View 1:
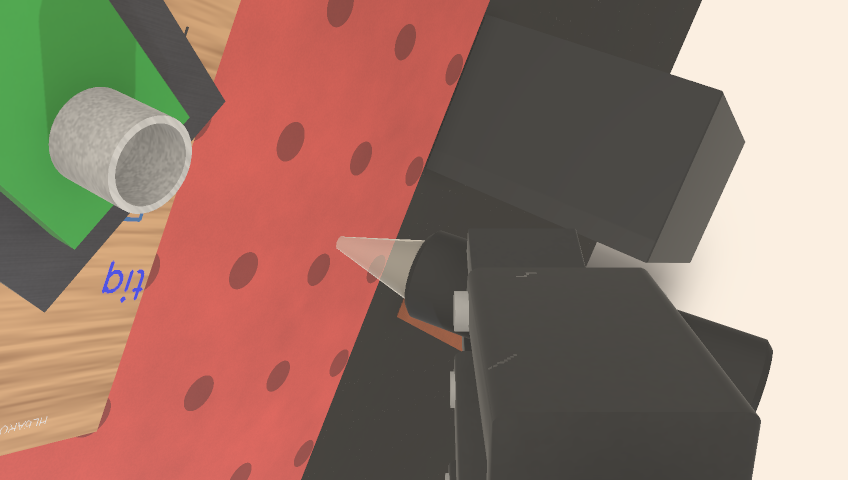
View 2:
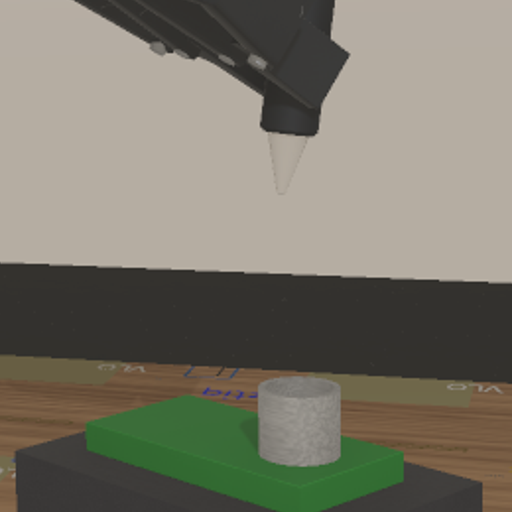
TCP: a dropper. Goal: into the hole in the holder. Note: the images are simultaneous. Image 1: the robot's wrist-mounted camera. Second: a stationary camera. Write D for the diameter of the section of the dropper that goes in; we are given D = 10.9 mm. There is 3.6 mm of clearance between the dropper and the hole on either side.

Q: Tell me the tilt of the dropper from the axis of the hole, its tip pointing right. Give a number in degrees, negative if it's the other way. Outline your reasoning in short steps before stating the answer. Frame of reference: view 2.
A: Tip at [280, 193]
20 mm back along its center line: [290, 117]
If it were straight, that would be at [280, 117]
The difference has a component of 10.0 px right
At about 3.9 px/mm, that's 10.0 / 3.9 = 2.6 mm
Its tail end leans asin(2.6 / 20) = 7° that way, so its tip points left
So: -7

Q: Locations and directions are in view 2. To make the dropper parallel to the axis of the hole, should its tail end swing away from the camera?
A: no

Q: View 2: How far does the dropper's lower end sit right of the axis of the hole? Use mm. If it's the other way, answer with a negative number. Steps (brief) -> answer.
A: Tip at [280, 193], hole at [299, 387]
Gap along the axis ≈ 50.5 mm
Pushed straight in, it lands at [281, 381]
Its miss has a component of 17.7 px left
Scale that way ≈ 3.84 px/mm
Offset = 17.7 / 3.84 = 4.6 mm
So: -4.6

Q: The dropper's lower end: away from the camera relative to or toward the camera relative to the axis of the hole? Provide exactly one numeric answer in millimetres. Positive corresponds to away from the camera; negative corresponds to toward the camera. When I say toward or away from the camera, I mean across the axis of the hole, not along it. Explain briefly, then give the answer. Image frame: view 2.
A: View 2: tip at [280, 193], hole at [299, 387]
View 1: tip at [339, 242], hole at [151, 165]
Let g be the gap along the axis, d the offset away from view 2's camera, and s the offset to the right in view 2
s ≈ -4.6 mm
In view 2 it looks 50.2 mm out along the axis: 0.96 g + 0.26 d = 50.2
In view 1 it looks -3.0 mm across the axis (down is positive): -0.91 d - 0.41 s = -3.0
Solving: g = 50.8 mm, d = 5.4 mm
So: 5.4
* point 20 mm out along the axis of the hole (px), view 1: [222, 202]
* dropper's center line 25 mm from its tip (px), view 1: [473, 290]
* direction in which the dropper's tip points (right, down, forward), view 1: [-0.90, -0.31, 0.32]
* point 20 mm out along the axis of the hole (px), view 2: [299, 312]
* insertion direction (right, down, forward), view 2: [0.03, 0.99, 0.15]
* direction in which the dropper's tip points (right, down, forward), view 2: [-0.11, 0.99, 0.10]
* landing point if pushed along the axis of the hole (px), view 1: [138, 141]
